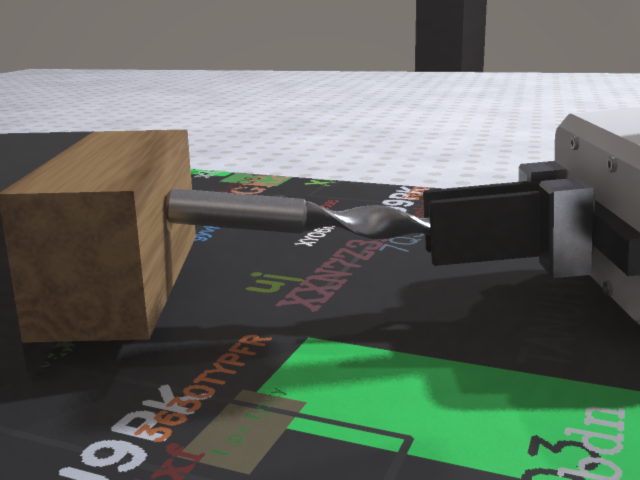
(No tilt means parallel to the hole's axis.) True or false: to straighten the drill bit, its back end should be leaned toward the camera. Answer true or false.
true
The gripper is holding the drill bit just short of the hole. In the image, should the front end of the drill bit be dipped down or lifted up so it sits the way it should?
down
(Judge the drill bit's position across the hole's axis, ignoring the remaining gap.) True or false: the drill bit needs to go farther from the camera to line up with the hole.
True
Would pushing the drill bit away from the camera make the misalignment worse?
No
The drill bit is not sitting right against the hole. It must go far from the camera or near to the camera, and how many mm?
Far from the camera, by 5.4 mm.
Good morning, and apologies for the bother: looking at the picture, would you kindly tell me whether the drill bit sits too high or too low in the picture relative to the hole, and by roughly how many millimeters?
Too high, by 2.2 mm
